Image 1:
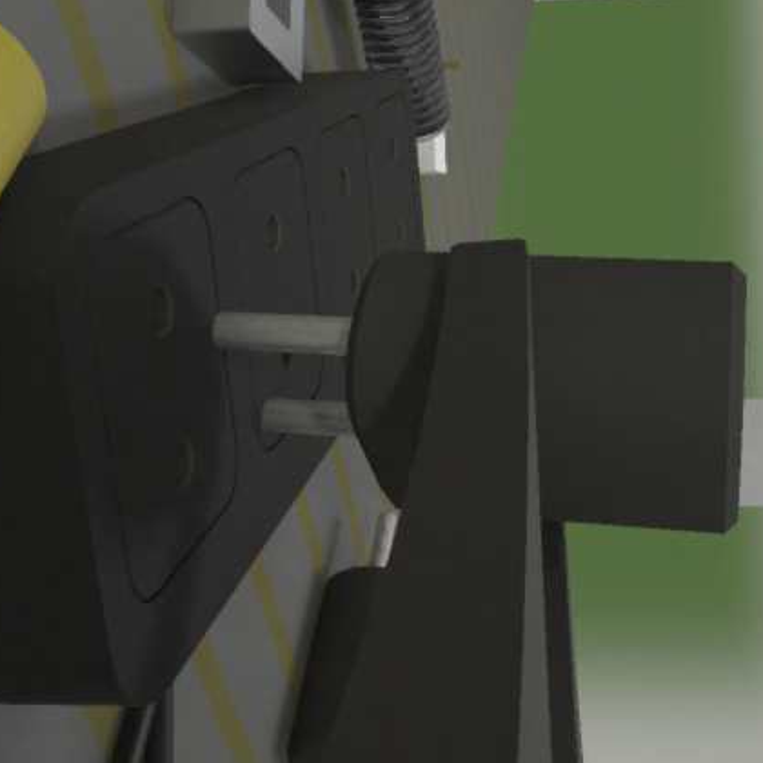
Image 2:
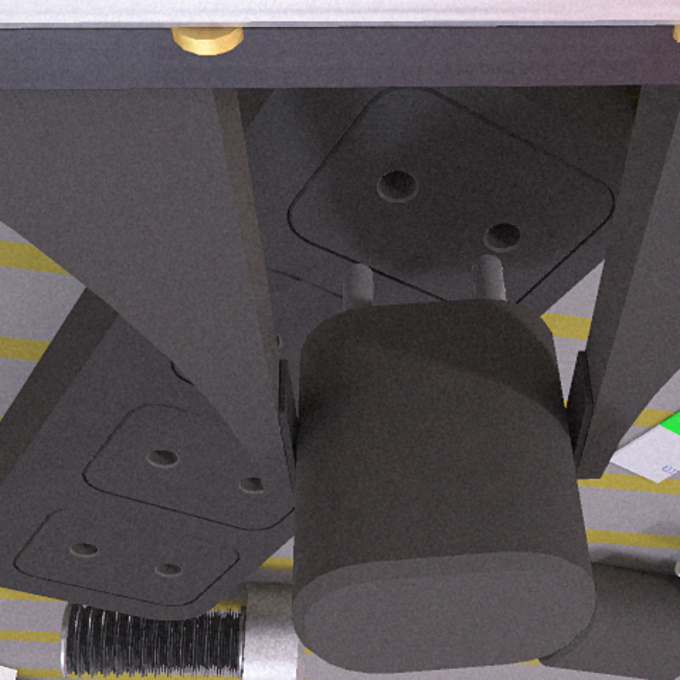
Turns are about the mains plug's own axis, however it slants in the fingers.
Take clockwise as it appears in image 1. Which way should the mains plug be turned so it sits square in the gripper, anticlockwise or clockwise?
Clockwise
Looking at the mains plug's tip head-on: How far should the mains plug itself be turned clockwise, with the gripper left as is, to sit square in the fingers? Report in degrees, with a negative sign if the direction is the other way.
-3.7
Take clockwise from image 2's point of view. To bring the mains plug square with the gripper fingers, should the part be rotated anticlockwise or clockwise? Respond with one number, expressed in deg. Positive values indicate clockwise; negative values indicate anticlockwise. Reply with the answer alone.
3.7
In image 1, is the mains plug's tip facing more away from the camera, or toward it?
Away
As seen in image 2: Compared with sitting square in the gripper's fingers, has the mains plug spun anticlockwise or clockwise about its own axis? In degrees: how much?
Anticlockwise, 3.7°
